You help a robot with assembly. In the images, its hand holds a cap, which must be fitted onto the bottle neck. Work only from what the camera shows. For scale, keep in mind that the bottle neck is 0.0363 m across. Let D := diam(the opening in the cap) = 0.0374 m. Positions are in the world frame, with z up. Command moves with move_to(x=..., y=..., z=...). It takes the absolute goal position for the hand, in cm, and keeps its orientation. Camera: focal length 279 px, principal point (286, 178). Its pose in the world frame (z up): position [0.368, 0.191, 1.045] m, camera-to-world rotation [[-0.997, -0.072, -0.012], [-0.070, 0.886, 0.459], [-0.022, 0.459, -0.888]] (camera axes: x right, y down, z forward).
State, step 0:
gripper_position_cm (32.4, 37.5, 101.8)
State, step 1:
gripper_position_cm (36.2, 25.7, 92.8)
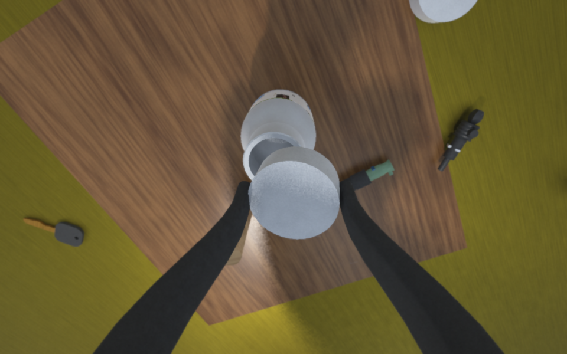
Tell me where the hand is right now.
(36.2, 25.7, 92.8)

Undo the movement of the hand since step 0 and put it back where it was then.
move_to(x=32.4, y=37.5, z=101.8)

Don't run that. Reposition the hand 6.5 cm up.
move_to(x=36.2, y=25.7, z=99.3)

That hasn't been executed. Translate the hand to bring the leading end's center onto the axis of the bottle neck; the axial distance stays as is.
move_to(x=37.5, y=25.8, z=92.8)
